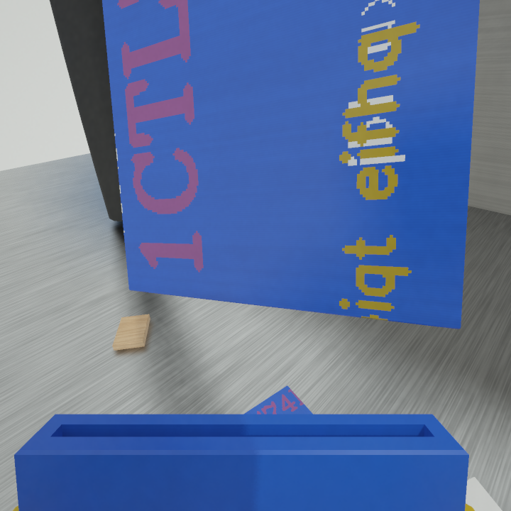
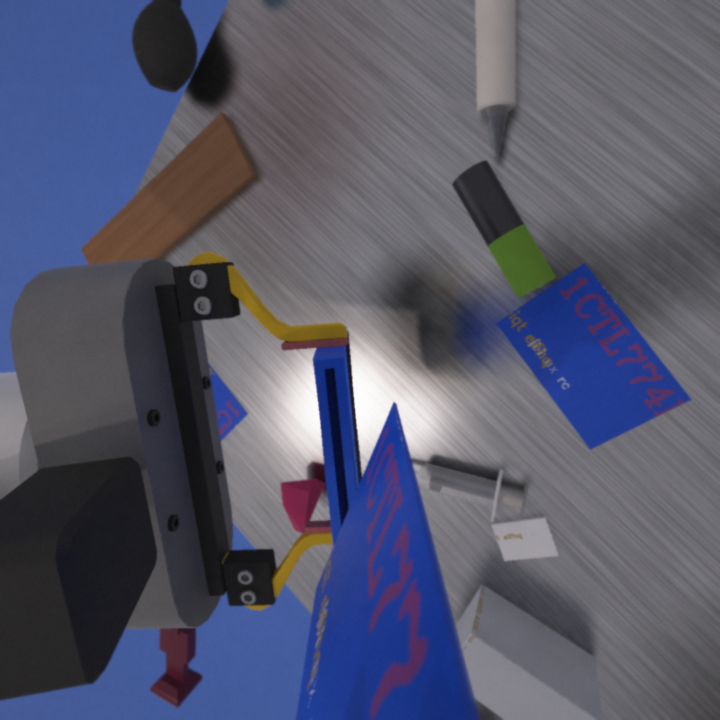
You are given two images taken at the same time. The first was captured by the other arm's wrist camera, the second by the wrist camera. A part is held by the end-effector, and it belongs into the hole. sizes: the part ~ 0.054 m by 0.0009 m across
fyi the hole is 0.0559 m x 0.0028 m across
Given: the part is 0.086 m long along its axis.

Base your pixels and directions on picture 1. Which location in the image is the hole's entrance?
(242, 430)

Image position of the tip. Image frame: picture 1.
(256, 304)

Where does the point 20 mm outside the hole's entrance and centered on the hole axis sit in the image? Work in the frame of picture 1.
(242, 299)

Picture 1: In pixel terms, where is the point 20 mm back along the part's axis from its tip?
(251, 173)

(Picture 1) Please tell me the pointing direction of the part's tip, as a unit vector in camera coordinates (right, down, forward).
[0.04, 0.99, 0.14]

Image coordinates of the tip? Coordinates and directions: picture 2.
(354, 498)

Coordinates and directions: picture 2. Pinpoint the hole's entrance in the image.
(339, 461)

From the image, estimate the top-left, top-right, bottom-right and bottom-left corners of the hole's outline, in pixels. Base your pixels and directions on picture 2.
(324, 368), (334, 367), (352, 547), (343, 547)

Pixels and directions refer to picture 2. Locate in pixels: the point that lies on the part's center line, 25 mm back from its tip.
(352, 560)

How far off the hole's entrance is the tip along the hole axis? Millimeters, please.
18.1 mm

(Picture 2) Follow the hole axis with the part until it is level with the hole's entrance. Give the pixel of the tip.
(353, 466)

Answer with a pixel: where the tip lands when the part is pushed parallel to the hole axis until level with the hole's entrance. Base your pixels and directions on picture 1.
(256, 413)

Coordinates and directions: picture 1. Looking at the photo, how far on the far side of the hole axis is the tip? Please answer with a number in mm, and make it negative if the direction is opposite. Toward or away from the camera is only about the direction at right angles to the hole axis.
4.1

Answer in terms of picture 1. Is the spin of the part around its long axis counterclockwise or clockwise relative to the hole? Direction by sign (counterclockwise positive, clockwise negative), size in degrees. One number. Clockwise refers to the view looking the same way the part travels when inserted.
-26

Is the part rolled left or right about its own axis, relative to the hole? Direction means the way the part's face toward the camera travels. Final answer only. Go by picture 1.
Left

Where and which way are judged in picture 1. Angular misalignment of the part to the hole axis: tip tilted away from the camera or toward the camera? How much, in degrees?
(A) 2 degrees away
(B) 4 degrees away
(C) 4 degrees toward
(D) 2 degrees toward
A

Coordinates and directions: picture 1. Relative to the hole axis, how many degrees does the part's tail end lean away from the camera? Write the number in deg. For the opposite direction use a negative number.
-2

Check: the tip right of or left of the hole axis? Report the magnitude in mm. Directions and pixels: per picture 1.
Right, 2.1 mm

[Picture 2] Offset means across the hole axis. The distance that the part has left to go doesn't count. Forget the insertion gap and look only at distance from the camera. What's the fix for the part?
Move it toward the camera.

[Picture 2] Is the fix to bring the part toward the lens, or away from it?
Toward the lens, 1.6 mm.
